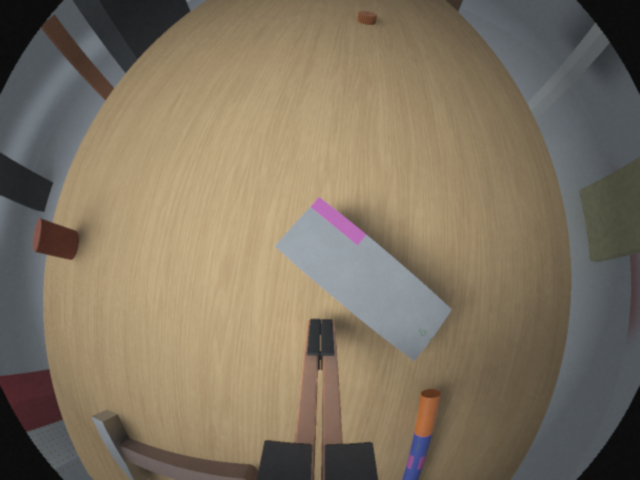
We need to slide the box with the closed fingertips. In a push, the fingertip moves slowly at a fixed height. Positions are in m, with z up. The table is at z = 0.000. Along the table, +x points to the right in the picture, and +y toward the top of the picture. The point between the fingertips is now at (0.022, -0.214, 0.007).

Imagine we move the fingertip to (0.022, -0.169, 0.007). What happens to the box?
It slides, and turns clockwise by about 20° (seen from above).
